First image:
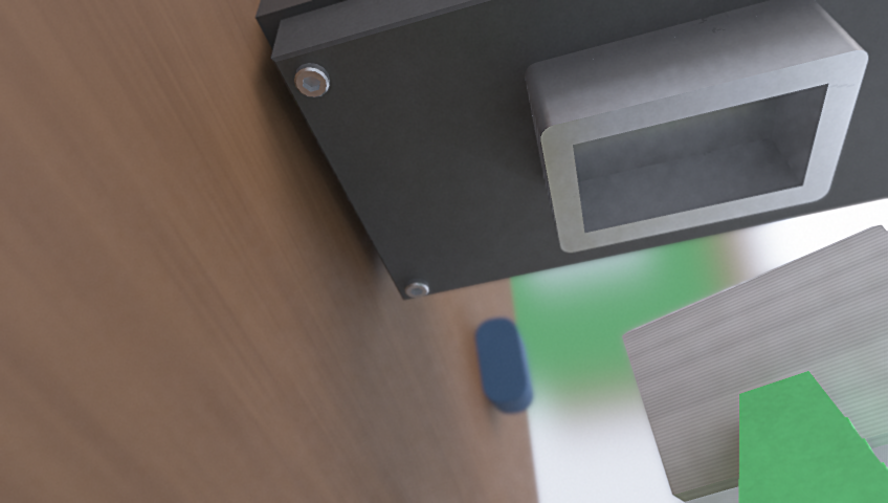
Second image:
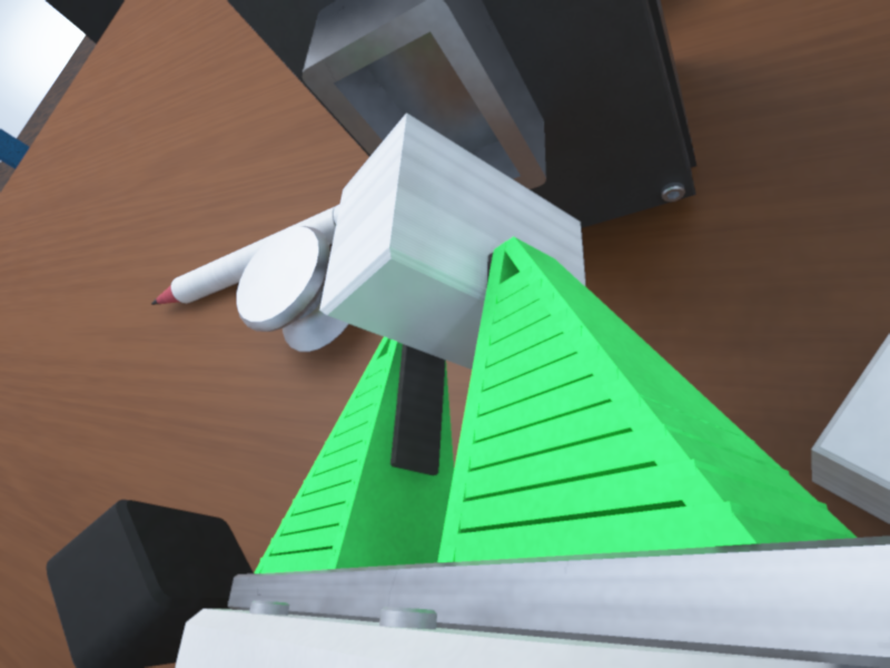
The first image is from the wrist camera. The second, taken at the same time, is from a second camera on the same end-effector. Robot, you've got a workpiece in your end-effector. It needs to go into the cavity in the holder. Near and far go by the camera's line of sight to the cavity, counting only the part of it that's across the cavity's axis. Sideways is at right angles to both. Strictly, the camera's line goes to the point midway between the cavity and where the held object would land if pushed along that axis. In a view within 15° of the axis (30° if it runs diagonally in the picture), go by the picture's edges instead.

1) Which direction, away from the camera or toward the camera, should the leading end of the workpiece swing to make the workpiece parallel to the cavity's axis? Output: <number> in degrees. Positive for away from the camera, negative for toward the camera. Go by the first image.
1.1
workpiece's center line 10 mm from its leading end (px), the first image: (785, 364)
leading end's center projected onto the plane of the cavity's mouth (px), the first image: (704, 201)
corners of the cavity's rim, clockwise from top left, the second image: (333, 83), (430, 31), (520, 176), (438, 205)
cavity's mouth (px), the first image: (693, 166)
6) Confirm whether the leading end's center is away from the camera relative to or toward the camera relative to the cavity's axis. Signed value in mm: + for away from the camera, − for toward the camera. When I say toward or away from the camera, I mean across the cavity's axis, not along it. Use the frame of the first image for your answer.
9.9
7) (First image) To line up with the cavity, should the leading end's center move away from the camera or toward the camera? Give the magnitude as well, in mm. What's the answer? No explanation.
9.9 mm toward
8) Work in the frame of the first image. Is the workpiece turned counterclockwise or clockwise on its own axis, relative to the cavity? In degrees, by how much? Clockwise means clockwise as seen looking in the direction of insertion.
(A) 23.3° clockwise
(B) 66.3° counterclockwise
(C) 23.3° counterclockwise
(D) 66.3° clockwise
C
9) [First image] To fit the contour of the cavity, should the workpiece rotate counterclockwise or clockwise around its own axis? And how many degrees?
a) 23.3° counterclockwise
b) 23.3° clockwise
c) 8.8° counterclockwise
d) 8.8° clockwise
b
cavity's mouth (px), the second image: (434, 133)
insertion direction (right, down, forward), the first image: [-0.05, -0.75, 0.66]
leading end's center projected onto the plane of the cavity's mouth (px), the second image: (469, 107)
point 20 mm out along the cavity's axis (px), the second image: (428, 205)
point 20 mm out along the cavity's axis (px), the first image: (736, 251)
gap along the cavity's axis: 24.9 mm
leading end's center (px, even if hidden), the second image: (464, 202)
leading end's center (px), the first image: (757, 309)
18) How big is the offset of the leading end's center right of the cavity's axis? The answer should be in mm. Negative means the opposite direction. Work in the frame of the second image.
6.8
